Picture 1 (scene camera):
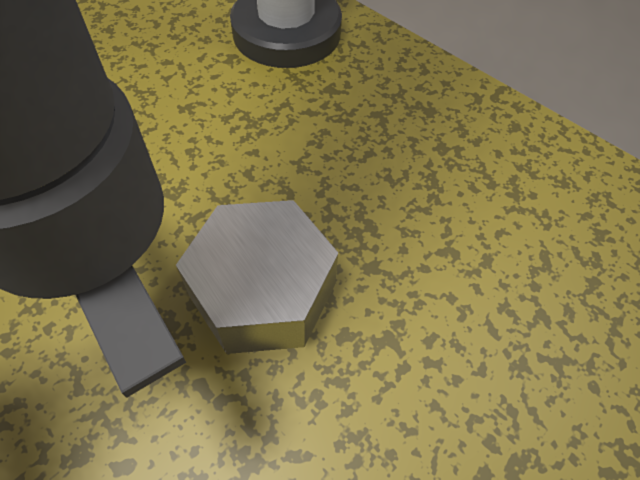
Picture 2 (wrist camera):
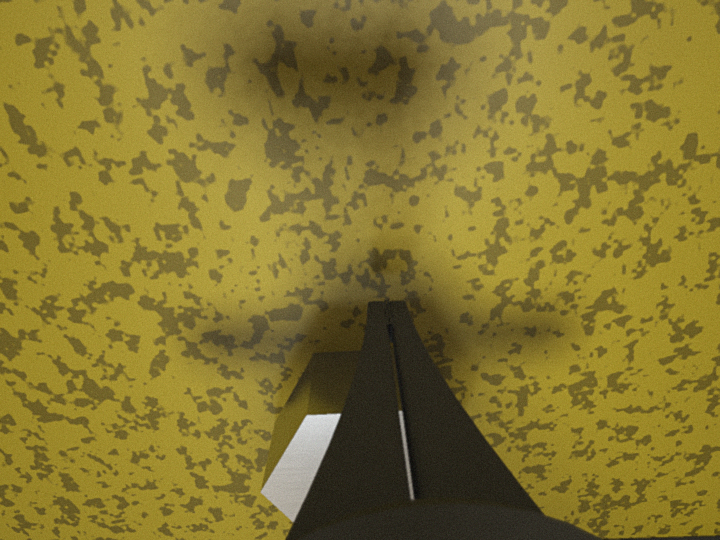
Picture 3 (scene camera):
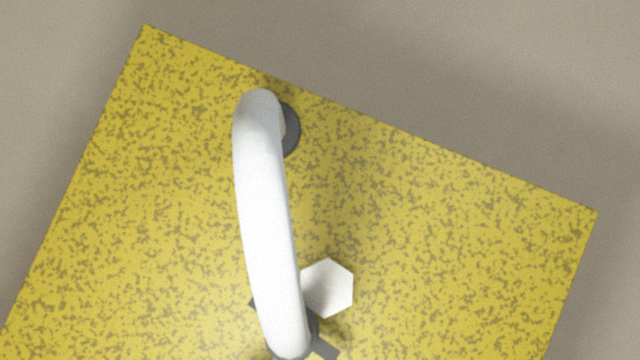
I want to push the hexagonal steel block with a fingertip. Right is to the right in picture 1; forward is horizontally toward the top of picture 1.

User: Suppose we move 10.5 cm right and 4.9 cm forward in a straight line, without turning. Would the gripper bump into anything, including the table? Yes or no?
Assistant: Yes
